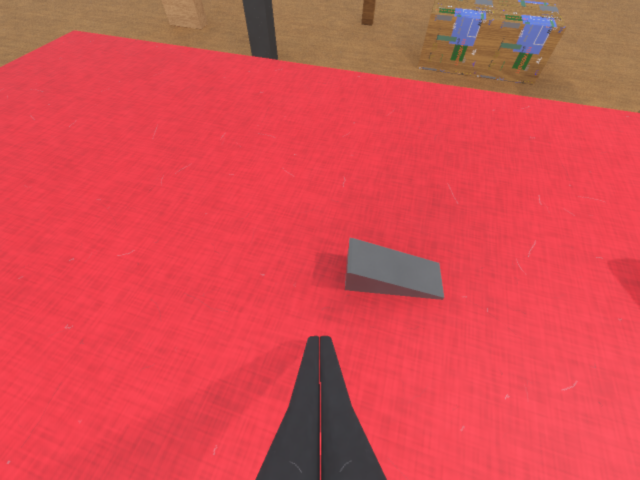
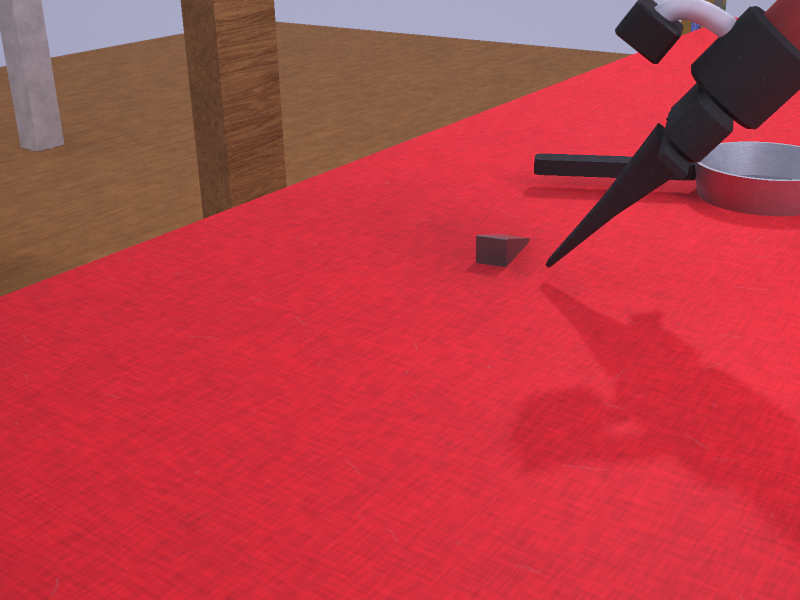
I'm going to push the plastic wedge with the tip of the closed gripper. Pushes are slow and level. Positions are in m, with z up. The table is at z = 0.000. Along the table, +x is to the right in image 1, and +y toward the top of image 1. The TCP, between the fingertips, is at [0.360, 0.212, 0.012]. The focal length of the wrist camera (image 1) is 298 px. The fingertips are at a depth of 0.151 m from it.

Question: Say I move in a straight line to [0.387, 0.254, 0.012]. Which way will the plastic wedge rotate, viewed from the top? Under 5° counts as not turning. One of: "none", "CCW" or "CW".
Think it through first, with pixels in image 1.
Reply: The push goes from [319, 338] to [367, 266].
In image 1, it goes mostly up.
The center of mass is at [382, 270]. Projected to the push's height, it's at [383, 266].
The push's line passes left of the center of mass.
Pushing up, left of the center of mass, turns it clockwise.
Answer: CW
